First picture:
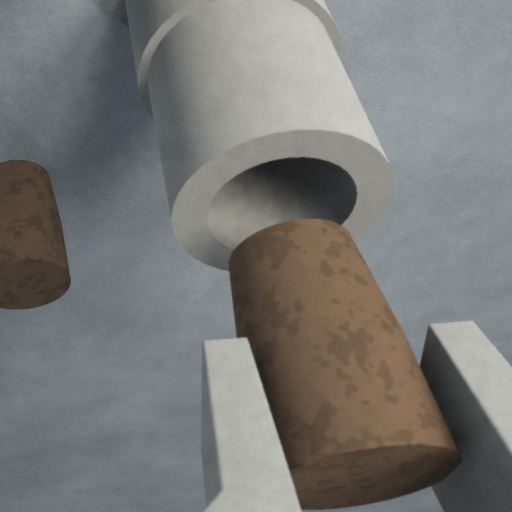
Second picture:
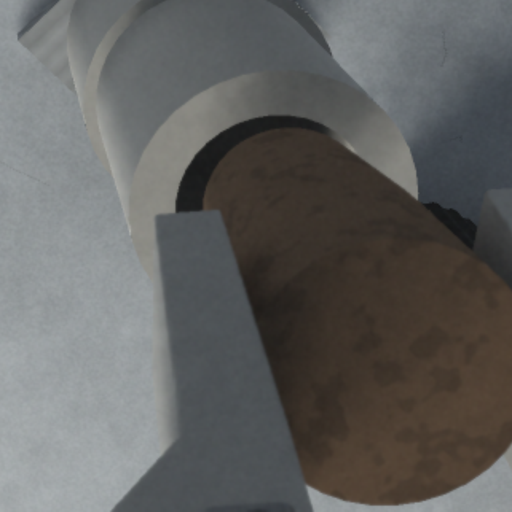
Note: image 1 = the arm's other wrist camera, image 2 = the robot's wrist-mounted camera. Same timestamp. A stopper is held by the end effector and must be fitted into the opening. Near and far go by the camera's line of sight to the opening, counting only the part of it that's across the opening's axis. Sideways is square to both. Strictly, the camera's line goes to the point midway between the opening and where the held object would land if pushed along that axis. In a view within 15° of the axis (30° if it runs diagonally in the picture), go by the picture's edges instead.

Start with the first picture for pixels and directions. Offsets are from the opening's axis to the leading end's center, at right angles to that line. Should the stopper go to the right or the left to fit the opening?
It should go to the right.

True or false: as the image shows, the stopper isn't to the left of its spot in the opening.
False

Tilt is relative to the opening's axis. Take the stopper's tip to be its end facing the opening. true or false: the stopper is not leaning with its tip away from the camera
true

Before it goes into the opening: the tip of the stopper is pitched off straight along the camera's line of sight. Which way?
Toward the lens

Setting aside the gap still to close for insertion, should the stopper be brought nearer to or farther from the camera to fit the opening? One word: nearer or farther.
nearer

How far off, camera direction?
3.4 mm too far from the camera.

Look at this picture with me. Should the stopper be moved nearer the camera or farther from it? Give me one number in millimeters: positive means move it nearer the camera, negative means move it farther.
+3.4 mm
